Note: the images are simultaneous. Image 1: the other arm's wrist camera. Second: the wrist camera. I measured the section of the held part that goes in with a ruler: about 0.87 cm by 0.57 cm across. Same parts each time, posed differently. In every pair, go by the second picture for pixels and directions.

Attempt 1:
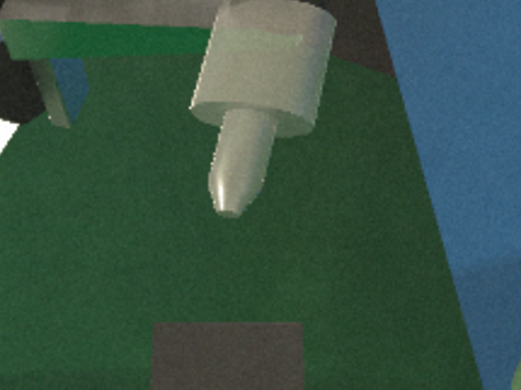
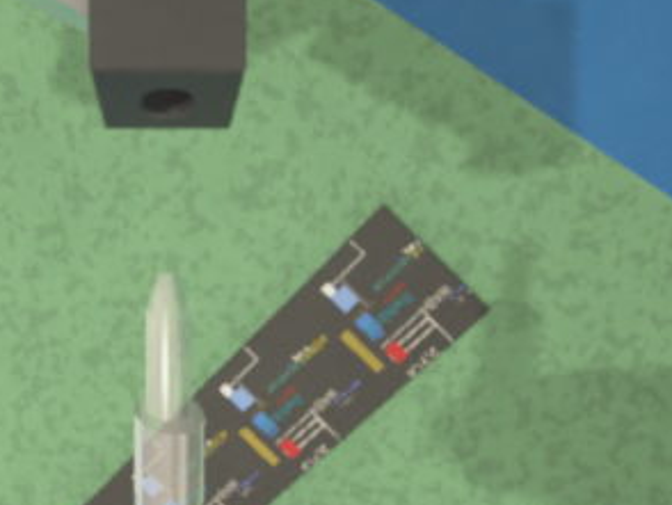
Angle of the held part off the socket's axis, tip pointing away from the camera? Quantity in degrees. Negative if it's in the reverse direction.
-12.2

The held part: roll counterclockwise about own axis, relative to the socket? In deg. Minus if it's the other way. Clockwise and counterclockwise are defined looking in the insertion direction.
-4.9

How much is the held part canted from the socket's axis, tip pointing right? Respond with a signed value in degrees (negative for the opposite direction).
0.4

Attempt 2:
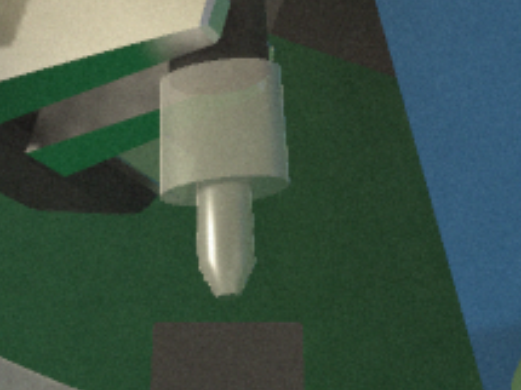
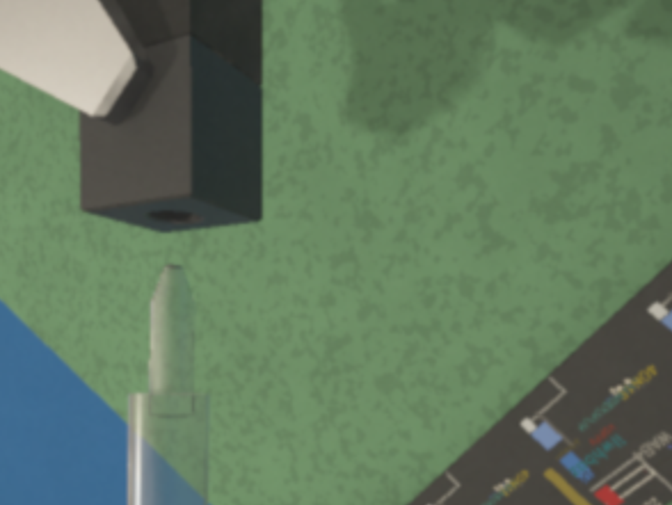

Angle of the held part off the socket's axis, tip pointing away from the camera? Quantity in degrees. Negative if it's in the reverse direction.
2.1

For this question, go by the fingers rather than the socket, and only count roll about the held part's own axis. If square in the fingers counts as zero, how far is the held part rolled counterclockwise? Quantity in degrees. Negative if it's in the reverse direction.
21.7

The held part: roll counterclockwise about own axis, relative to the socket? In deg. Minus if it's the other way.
-11.0

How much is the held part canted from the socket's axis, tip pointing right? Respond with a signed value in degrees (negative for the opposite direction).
1.3

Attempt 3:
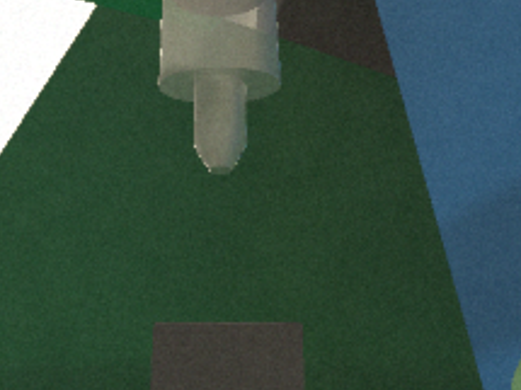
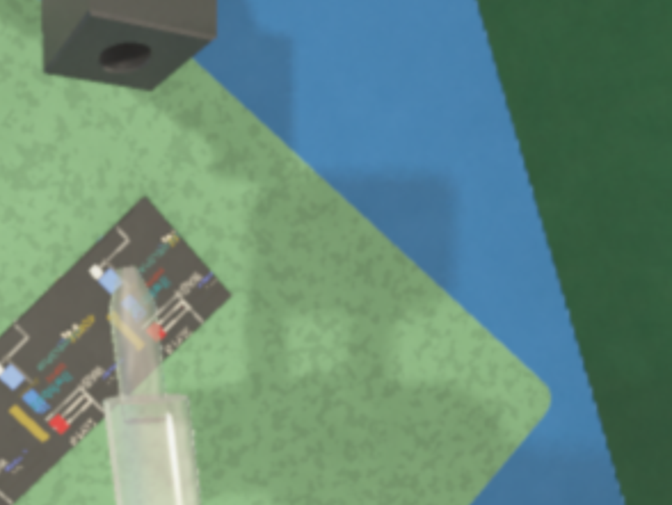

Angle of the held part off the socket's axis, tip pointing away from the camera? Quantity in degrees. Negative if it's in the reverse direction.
-1.6

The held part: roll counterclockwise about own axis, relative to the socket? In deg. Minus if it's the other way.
-0.7

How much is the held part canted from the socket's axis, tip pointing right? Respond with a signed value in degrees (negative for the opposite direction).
-6.6
